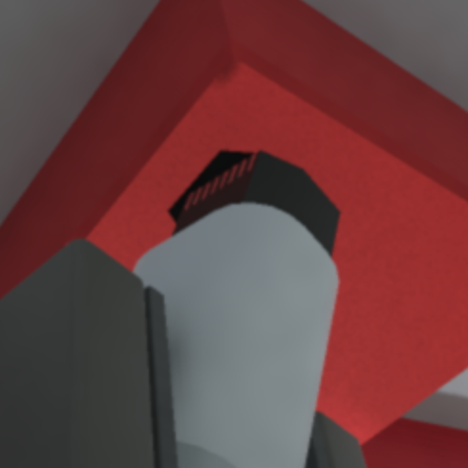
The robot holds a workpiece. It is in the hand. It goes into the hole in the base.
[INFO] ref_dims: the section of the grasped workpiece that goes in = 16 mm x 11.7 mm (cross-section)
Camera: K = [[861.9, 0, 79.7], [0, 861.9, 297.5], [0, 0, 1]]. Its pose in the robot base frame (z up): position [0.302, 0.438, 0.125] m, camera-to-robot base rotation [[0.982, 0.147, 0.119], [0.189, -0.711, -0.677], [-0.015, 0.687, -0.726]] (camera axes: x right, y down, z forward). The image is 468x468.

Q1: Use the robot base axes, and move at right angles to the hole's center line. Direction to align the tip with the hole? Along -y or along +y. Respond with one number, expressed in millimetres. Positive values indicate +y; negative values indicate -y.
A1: -6.8

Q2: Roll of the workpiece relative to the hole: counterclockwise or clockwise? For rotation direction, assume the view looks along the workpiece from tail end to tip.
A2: Clockwise

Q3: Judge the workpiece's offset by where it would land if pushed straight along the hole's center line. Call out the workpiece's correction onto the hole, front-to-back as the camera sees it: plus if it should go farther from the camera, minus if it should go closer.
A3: +6.1 mm

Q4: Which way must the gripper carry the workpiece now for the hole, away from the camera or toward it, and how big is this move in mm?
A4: Away from the camera, 6.1 mm.

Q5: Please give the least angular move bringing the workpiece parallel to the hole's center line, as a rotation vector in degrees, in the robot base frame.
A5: [-3, 18, 0]

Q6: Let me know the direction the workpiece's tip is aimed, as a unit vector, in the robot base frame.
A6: [0.31, 0.05, -0.95]

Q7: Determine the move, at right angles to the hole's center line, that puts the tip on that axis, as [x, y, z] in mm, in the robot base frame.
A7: [0.2, -6.8, 0.0]

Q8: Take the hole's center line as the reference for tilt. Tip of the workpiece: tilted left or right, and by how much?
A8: Right by 17.2°

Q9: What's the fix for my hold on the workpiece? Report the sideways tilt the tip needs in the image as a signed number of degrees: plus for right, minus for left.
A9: -17.2°

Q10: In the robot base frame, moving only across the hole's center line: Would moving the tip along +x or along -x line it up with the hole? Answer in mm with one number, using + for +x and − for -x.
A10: 0.2

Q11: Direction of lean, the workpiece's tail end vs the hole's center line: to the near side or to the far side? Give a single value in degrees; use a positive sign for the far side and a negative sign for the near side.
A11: -5.7

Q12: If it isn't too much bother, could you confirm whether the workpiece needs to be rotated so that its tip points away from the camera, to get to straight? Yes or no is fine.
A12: No

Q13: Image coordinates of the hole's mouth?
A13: (229, 201)

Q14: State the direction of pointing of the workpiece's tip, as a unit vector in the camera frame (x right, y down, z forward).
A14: [0.33, -0.64, 0.69]

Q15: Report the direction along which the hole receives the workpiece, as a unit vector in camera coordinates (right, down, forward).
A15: [0.02, -0.69, 0.73]

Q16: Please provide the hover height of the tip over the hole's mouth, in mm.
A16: 9.8 mm

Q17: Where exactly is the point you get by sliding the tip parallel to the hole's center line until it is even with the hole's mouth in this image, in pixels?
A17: (245, 159)
